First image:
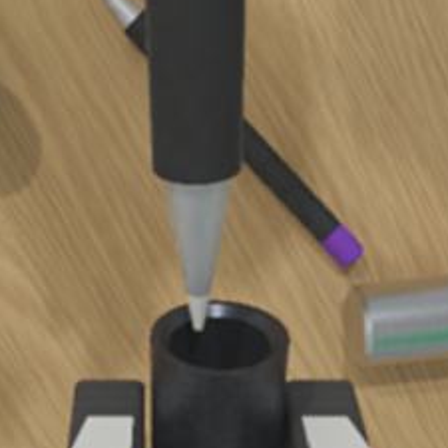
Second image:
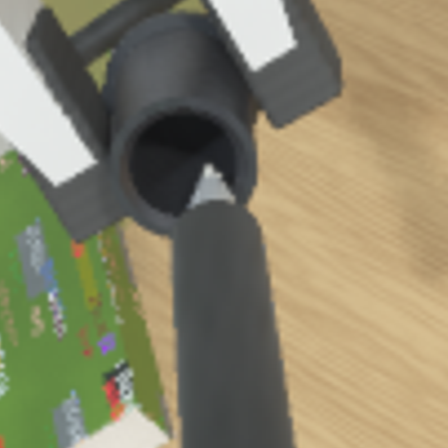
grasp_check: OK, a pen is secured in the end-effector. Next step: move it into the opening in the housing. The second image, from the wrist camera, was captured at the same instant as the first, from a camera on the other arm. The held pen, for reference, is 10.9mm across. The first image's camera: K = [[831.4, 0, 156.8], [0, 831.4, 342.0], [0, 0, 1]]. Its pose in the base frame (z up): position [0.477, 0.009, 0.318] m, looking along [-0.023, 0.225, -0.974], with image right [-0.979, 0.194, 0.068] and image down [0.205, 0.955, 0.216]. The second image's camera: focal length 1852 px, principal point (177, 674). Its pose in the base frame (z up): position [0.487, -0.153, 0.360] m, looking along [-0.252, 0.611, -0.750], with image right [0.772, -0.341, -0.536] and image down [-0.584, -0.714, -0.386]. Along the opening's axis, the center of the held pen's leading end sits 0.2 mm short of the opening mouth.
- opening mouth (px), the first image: (219, 335)
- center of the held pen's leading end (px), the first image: (198, 327)
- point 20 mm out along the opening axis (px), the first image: (226, 197)
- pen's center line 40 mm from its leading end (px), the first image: (195, 23)
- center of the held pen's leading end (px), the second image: (209, 170)
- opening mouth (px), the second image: (183, 170)
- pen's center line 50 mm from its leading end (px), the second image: (227, 346)
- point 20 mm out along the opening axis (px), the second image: (184, 237)
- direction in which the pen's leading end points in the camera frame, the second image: [-0.02, -0.59, 0.81]
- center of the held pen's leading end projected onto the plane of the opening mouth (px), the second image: (209, 170)
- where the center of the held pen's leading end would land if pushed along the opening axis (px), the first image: (198, 328)
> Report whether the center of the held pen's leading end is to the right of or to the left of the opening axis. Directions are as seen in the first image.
left
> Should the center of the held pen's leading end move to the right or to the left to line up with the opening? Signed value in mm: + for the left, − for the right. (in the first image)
-3
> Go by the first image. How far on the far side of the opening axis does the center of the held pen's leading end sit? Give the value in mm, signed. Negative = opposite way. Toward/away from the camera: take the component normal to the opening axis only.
+2
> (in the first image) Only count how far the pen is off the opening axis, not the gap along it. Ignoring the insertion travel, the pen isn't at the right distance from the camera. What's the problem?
It's too far from the camera.
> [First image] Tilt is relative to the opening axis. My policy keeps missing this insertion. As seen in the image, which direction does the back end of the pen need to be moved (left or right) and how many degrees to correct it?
Right, 2 degrees
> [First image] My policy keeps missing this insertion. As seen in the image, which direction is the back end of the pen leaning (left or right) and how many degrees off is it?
Left, 2 degrees
